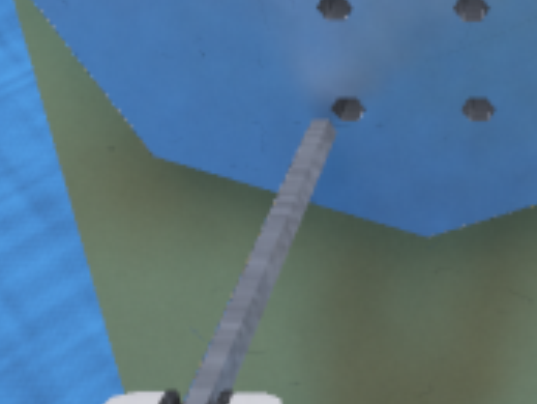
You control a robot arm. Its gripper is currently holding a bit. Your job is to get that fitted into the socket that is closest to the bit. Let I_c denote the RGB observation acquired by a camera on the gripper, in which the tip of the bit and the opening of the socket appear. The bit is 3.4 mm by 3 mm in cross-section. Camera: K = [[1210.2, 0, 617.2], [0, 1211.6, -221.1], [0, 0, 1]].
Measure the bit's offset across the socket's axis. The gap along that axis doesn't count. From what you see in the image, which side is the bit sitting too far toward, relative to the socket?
The left
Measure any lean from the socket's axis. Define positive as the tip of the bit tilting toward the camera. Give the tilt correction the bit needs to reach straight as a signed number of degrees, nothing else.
8
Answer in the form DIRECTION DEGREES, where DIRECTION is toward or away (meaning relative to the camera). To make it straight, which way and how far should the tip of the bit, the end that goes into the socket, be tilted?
toward 8
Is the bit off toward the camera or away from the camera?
away from the camera
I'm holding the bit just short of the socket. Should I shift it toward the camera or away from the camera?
I should shift it toward the camera.
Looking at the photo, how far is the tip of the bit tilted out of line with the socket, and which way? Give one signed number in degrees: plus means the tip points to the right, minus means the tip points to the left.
3°
